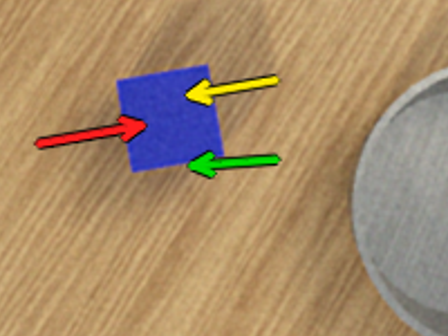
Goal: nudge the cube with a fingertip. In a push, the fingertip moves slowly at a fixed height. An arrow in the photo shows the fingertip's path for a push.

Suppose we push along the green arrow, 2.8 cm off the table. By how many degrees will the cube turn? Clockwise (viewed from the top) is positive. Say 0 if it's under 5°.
35
